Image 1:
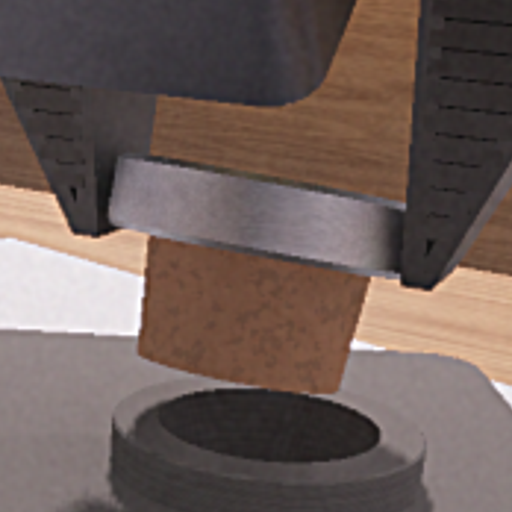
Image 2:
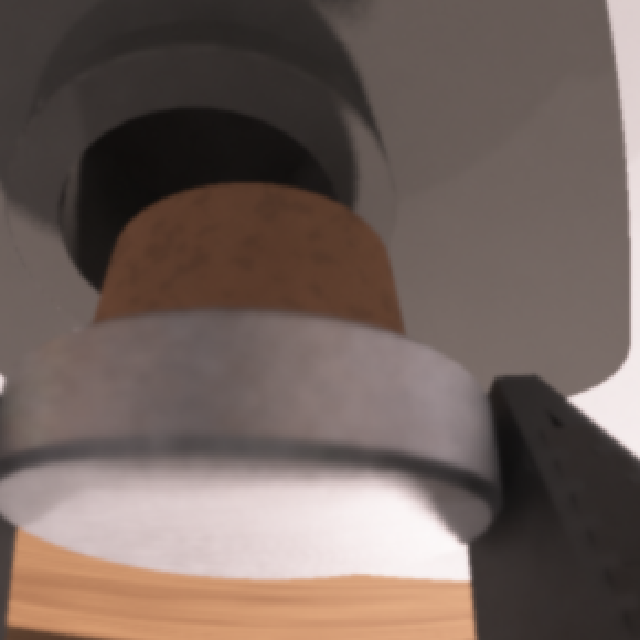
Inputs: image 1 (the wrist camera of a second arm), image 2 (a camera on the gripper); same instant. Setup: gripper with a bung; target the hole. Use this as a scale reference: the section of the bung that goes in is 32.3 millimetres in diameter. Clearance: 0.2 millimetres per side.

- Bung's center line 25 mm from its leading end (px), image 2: (241, 506)
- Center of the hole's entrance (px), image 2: (198, 233)
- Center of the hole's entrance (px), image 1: (269, 422)
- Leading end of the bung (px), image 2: (251, 279)
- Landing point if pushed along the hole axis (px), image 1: (233, 413)
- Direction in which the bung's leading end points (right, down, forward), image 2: [0.04, -0.78, 0.62]

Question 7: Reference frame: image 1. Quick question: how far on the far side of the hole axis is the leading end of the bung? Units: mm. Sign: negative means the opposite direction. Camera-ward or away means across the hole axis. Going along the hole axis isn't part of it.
2.9
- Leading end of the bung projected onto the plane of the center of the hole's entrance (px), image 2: (250, 240)

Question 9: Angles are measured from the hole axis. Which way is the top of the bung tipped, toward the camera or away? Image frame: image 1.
away

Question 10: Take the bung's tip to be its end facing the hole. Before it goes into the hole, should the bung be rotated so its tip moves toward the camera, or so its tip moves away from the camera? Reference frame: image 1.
It should be rotated so its tip moves away from the camera.

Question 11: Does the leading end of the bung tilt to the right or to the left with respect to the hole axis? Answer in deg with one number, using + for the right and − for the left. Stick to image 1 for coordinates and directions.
-6

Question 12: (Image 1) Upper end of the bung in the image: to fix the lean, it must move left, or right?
left
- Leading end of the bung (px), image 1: (237, 370)
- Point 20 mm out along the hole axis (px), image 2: (187, 369)
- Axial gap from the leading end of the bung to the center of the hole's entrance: 6.6 mm
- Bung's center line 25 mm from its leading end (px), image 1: (269, 201)

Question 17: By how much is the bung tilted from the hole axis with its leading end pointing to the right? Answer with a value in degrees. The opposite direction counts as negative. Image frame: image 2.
2

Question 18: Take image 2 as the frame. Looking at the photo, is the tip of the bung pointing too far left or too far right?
It's pointing too far right.
